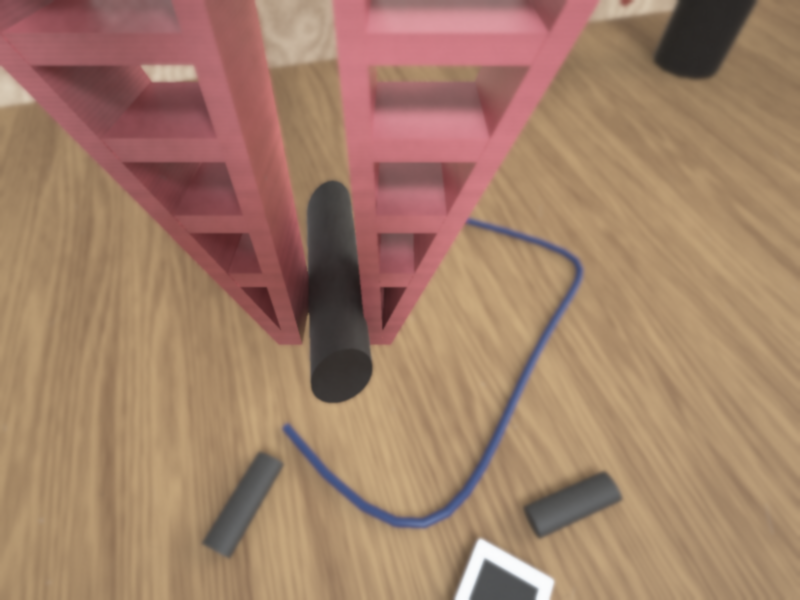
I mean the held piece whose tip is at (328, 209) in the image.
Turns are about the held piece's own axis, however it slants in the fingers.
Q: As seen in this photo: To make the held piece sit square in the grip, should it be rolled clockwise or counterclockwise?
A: Counterclockwise
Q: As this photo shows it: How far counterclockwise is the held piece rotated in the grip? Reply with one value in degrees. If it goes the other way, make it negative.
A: -18.5
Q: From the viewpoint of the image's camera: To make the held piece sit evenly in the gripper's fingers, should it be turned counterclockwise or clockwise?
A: Counterclockwise
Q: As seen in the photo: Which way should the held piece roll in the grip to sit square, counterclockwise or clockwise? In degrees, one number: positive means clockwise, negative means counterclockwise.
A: -18.5
